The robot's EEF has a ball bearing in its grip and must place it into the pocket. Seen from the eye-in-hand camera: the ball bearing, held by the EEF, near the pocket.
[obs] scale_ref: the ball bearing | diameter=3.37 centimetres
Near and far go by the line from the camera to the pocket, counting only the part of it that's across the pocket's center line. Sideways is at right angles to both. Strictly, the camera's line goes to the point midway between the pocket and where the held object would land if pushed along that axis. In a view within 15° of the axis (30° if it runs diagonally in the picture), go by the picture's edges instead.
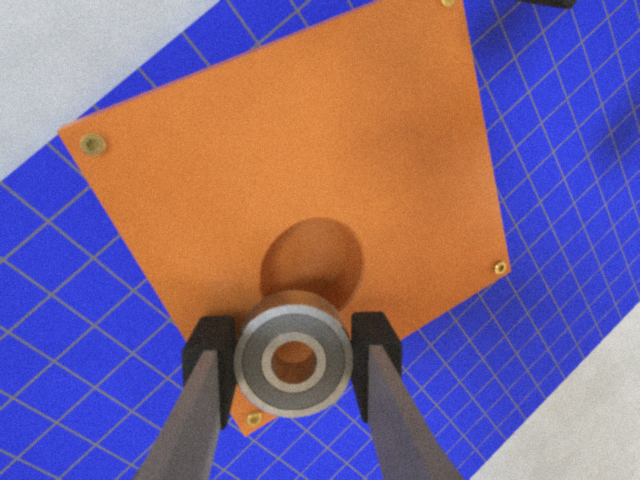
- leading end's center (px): (293, 343)
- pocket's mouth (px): (314, 272)
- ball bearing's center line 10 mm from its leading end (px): (293, 357)
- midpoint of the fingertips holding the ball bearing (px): (293, 349)
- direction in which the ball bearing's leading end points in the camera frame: [-0.07, -0.17, 0.98]
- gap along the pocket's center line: 6.3 mm
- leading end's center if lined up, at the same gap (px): (322, 280)
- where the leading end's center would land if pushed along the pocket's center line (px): (286, 333)
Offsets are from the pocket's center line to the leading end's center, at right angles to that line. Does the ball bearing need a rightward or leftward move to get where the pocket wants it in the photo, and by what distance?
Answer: Rightward, 18.6 mm
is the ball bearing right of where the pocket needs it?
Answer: no
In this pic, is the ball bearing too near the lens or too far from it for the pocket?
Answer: Too far
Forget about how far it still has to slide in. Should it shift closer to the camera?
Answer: Yes
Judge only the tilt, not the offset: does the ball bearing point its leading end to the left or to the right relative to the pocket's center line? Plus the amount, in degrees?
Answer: 10.5 deg right
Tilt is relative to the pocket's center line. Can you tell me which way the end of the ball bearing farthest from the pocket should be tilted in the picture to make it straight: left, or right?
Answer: Right
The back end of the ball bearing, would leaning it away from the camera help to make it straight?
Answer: Yes
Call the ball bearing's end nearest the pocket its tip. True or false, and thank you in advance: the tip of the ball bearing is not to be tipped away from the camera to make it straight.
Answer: True
